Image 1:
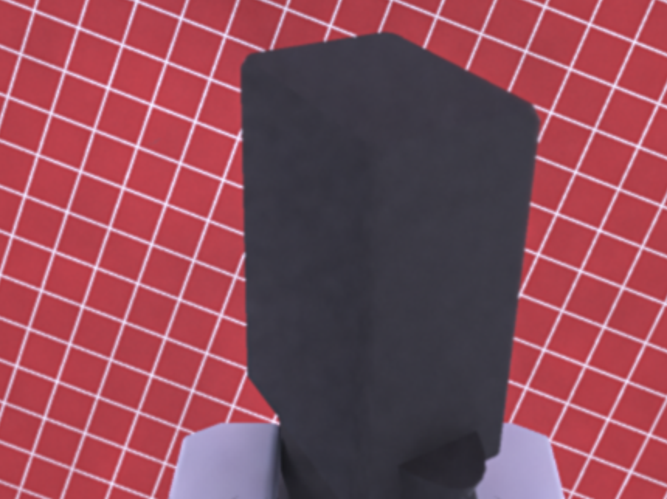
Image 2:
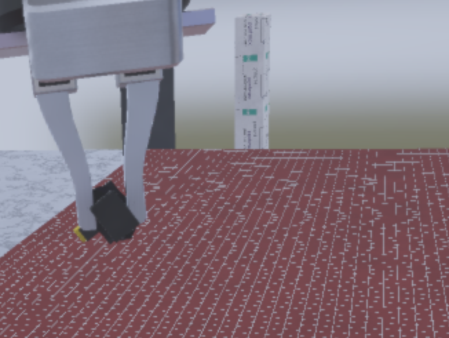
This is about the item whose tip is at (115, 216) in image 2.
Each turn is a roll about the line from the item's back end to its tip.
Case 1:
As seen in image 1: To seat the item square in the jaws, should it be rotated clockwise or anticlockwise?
Clockwise
